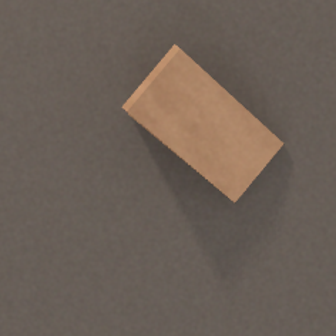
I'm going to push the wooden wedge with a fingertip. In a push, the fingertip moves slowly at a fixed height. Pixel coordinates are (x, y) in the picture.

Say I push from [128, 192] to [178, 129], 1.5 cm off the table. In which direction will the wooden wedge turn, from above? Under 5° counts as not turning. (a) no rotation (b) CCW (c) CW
a
